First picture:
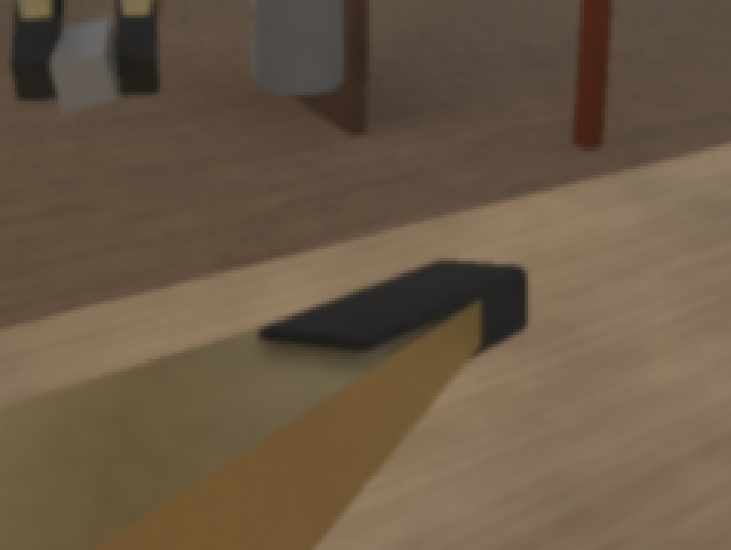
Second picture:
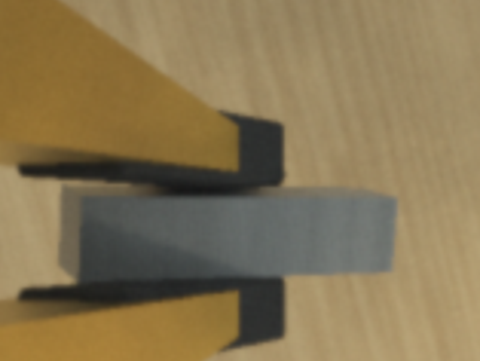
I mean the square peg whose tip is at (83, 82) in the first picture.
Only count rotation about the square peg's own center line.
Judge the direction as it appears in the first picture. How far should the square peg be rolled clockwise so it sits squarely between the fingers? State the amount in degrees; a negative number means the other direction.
10
